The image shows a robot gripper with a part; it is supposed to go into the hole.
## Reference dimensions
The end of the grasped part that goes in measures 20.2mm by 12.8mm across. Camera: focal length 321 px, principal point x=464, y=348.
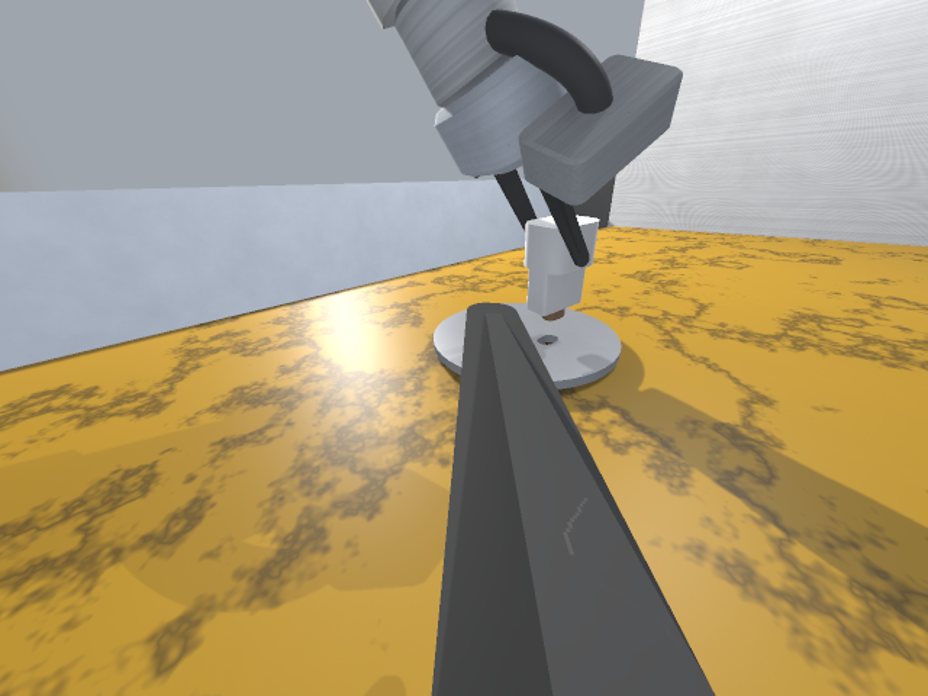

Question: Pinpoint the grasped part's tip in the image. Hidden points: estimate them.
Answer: x=552, y=316

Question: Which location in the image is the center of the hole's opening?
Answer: x=547, y=339

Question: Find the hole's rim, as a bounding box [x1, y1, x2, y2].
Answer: [537, 334, 558, 344]

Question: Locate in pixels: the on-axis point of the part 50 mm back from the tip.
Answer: x=558, y=255

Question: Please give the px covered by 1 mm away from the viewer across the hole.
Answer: 0.5

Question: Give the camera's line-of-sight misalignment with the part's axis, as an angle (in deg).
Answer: 64°

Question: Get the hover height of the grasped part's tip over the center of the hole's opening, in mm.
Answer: 19 mm

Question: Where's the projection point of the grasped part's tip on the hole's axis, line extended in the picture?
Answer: x=550, y=318

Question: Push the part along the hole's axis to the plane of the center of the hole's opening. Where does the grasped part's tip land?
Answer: x=550, y=337

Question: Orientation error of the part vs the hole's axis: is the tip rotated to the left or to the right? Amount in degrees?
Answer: 0°

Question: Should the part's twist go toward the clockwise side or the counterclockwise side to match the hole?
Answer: counterclockwise

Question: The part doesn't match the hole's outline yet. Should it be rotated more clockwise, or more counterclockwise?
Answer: It should be rotated more counterclockwise.

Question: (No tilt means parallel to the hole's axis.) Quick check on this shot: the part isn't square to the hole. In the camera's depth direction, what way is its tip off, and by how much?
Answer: Away from the camera, 4°

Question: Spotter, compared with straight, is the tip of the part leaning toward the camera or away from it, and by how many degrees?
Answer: Away from the camera, 4°

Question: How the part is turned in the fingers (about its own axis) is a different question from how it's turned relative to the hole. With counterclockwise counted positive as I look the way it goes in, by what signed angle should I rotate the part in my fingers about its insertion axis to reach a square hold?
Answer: -10°

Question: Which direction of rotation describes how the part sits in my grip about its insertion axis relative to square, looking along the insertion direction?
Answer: Counterclockwise

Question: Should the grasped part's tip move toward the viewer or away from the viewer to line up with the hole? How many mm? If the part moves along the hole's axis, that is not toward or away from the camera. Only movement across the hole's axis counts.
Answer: Can't tell exactly from this view: probably between 14 mm toward and 2 mm toward. I'd look again from closer, or from another side.

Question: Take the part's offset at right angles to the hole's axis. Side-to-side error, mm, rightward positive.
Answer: 2 mm
